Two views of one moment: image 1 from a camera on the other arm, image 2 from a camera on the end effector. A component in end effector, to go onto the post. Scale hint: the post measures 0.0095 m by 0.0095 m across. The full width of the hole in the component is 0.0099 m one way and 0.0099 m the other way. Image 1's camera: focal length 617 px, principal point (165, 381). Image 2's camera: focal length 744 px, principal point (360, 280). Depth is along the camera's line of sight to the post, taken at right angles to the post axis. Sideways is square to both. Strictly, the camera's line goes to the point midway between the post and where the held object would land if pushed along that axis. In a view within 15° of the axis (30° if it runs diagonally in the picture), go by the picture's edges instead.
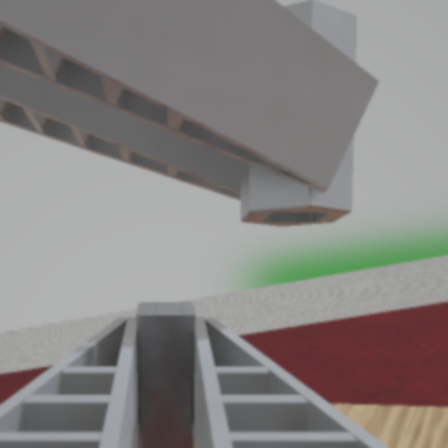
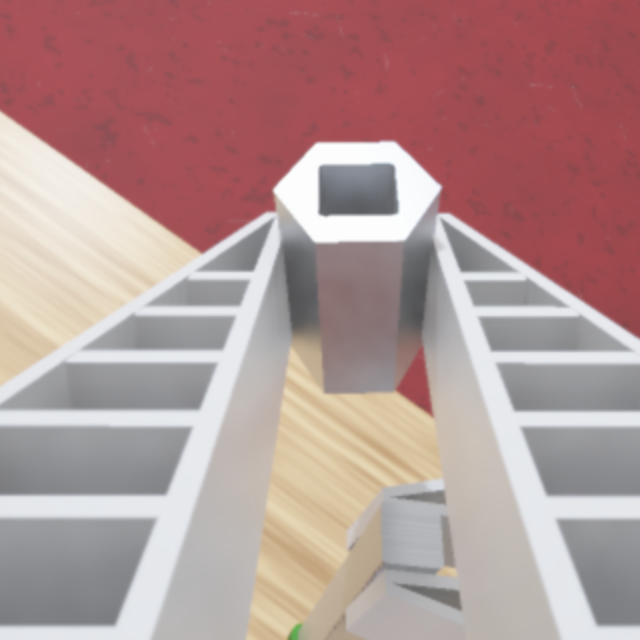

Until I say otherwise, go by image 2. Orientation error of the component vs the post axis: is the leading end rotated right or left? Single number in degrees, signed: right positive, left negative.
13
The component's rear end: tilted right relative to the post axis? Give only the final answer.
no
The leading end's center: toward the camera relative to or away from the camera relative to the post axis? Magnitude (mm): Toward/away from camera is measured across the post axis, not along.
away, 14.7 mm
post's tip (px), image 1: (165, 308)
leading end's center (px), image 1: (293, 217)
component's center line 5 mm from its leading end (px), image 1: (294, 189)
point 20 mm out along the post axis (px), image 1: (165, 182)
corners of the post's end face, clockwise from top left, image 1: (138, 302), (193, 302), (195, 315), (136, 315)
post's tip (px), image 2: (411, 534)
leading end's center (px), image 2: (357, 346)
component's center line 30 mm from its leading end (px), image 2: (357, 200)
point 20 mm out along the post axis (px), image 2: (458, 473)
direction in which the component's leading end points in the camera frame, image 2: [0.00, 0.67, 0.75]
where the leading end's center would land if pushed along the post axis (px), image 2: (336, 393)
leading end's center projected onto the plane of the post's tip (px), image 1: (288, 293)
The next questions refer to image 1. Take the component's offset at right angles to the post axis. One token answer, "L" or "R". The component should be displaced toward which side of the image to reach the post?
L
